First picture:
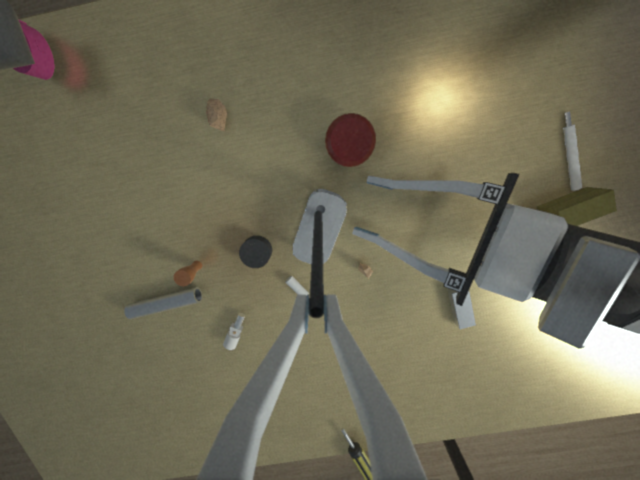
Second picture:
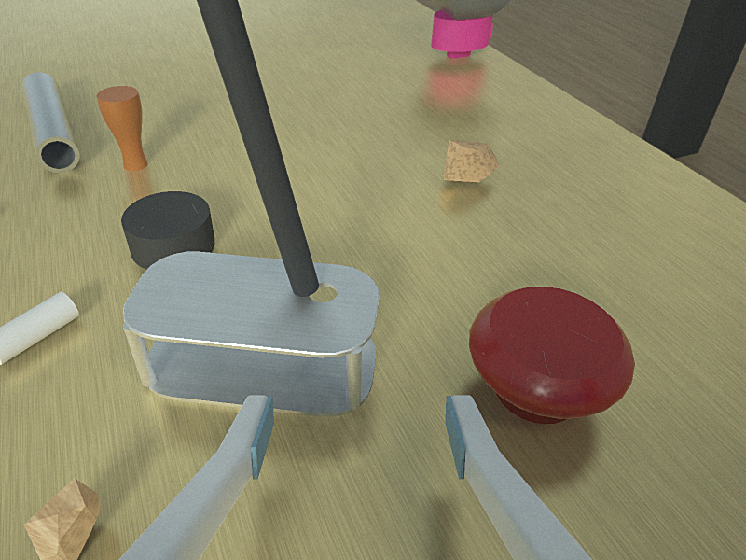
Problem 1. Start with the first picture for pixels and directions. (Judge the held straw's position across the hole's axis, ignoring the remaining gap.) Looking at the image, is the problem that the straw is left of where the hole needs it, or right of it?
It's left of it.
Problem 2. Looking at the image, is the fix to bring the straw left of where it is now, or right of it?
The fix is to bring it right.
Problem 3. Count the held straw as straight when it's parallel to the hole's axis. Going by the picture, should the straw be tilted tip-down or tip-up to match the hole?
tip-down
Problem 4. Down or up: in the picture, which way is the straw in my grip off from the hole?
down
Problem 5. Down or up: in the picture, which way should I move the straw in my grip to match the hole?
up
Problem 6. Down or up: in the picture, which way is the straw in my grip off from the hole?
down
